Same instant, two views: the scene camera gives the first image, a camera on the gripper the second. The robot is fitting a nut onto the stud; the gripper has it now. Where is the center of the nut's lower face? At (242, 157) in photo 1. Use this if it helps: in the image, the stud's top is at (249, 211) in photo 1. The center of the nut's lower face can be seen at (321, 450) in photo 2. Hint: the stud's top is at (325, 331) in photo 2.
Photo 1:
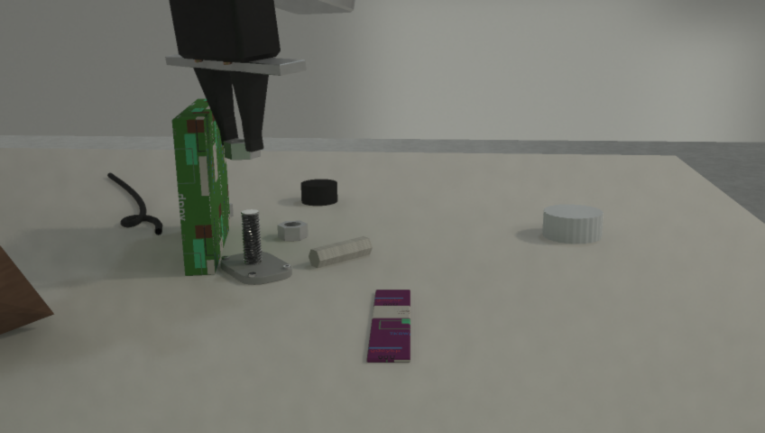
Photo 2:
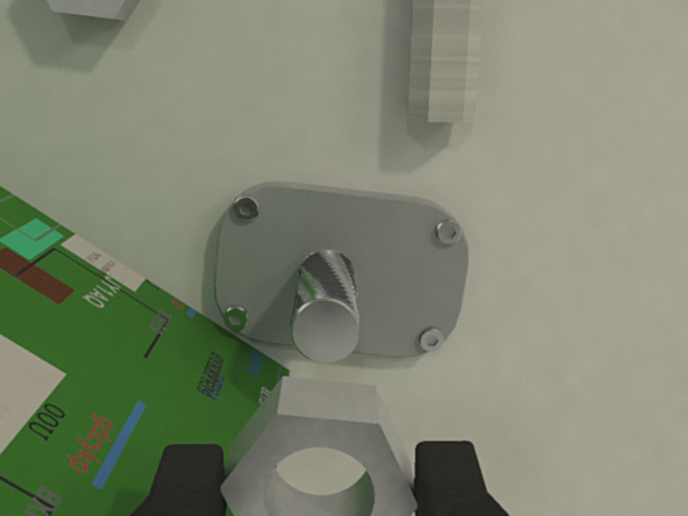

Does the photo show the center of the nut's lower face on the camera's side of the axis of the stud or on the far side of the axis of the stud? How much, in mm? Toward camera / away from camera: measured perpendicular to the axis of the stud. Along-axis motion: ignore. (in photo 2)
far side, 2.6 mm

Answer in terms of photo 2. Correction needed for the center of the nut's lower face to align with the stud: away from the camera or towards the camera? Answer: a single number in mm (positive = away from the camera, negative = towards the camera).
-2.6

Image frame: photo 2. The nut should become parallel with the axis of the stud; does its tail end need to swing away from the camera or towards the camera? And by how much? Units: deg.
towards, 1 deg
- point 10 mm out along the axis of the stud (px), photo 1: (249, 196)
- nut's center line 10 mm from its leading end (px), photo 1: (241, 141)
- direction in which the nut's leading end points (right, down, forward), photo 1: [0.02, 0.97, 0.26]
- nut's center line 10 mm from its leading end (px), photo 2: (319, 496)
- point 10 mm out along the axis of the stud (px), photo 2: (324, 354)
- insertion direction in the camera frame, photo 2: [-0.02, -0.25, 0.97]
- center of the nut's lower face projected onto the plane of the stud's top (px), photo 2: (324, 346)
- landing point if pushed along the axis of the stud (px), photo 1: (246, 212)
